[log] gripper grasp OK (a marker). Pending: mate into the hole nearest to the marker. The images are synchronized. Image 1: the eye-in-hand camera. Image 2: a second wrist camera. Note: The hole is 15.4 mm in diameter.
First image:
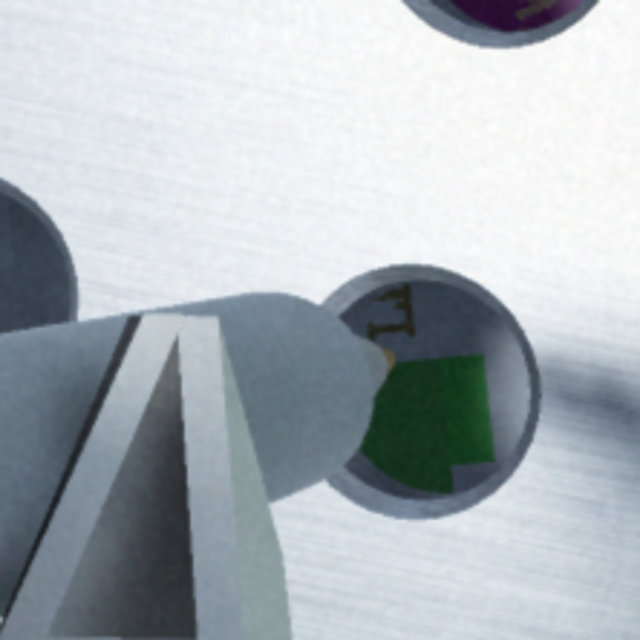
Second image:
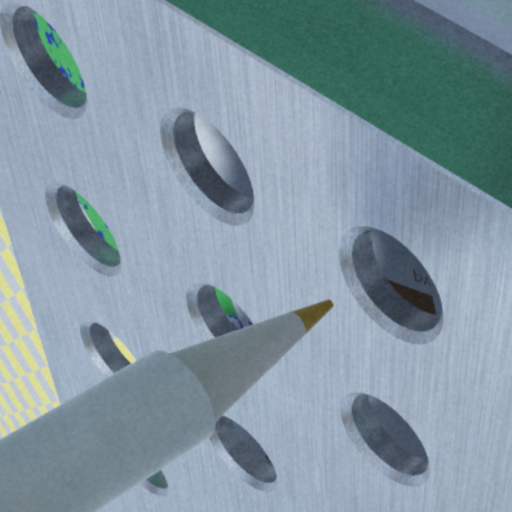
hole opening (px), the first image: [413, 392]
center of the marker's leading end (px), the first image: [386, 359]
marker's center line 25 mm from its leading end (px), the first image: [267, 393]
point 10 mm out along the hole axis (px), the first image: [352, 406]
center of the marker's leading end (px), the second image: [330, 303]
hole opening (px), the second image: [390, 286]
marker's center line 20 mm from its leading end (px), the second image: [211, 376]
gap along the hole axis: 8.0 mm
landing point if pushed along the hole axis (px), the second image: [371, 270]
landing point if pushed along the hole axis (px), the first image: [434, 349]
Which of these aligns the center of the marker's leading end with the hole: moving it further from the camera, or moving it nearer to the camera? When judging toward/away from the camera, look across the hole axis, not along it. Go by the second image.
nearer
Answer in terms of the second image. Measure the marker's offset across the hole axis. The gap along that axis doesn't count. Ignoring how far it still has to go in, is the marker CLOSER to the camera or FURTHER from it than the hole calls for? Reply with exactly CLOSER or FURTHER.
FURTHER
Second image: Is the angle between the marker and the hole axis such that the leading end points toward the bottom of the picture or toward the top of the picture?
down
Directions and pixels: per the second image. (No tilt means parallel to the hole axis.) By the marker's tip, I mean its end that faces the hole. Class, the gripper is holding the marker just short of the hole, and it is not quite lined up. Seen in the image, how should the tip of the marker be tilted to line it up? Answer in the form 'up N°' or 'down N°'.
up 6°
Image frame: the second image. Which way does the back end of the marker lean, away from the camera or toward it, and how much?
Toward the camera, 6 degrees.
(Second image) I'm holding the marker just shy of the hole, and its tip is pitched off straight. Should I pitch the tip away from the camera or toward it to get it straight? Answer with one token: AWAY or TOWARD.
TOWARD
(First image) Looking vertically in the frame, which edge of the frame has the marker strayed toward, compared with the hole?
The top edge
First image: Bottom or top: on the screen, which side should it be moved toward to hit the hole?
bottom
